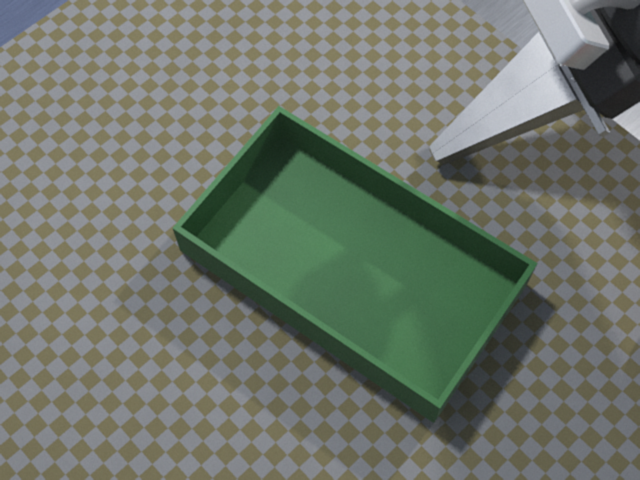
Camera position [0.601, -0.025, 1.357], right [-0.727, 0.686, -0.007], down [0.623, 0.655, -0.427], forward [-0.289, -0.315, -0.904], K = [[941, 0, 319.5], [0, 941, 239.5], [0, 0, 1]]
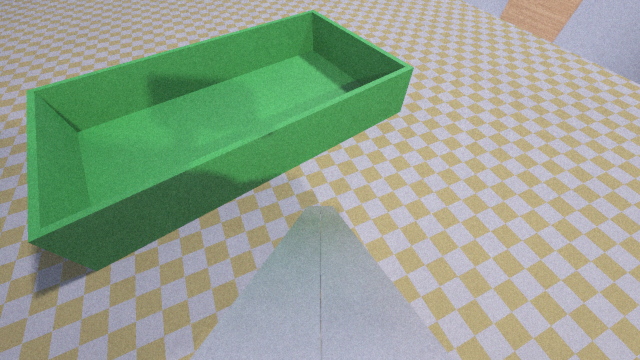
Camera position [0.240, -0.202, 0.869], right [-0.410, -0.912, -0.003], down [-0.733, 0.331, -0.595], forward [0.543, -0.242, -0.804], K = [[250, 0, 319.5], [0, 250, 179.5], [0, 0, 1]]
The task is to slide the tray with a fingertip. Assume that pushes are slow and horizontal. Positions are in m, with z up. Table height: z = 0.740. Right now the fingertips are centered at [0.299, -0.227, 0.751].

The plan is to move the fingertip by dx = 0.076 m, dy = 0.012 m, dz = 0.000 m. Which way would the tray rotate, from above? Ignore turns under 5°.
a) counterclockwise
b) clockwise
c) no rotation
c
